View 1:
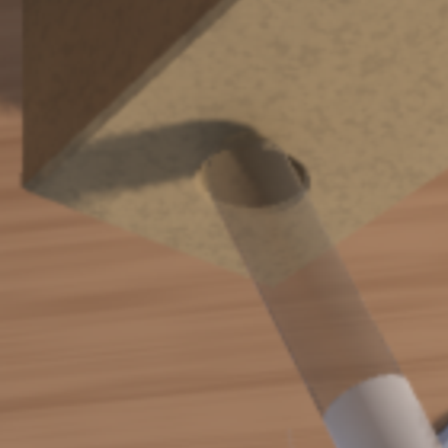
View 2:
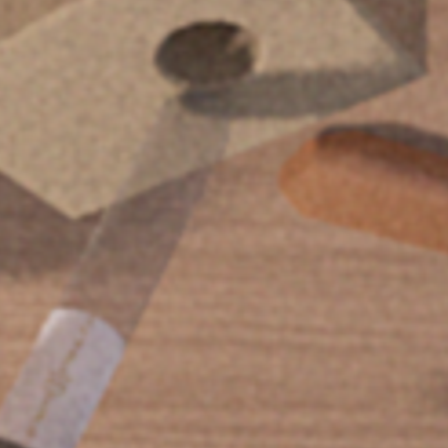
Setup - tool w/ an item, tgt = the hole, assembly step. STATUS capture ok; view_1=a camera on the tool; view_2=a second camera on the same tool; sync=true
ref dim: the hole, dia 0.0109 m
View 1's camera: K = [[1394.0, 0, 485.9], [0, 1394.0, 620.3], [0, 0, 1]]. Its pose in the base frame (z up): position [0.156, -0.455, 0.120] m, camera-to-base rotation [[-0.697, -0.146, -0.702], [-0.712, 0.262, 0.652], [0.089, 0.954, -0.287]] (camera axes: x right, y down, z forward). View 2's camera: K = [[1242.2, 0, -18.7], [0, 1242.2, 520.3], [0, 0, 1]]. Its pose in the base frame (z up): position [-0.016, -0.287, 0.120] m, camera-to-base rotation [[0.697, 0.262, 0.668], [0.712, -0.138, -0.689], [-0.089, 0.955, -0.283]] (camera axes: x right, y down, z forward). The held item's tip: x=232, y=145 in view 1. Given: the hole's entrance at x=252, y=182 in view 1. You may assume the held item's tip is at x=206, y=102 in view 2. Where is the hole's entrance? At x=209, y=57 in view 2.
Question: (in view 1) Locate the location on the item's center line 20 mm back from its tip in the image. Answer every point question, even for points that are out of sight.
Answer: x=315, y=305
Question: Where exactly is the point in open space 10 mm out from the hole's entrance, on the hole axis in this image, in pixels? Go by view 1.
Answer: x=256, y=266
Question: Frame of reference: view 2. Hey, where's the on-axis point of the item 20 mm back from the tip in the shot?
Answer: x=132, y=245
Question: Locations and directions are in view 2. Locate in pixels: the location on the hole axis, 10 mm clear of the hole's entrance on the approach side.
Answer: x=206, y=138
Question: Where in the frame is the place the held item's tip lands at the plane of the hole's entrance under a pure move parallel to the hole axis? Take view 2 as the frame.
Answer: x=206, y=98
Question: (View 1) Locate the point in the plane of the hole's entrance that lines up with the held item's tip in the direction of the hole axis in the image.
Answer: x=232, y=141
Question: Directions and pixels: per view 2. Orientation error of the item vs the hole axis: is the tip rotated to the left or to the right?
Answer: right
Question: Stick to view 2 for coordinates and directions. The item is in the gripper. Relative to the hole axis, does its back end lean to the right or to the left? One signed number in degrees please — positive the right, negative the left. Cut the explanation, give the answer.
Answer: -21
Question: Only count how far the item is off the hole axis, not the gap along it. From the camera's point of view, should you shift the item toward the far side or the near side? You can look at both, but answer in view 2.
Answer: The near side
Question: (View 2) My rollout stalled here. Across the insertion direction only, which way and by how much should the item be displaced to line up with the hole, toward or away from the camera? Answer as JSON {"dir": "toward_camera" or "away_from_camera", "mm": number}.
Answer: {"dir": "toward_camera", "mm": 7.1}
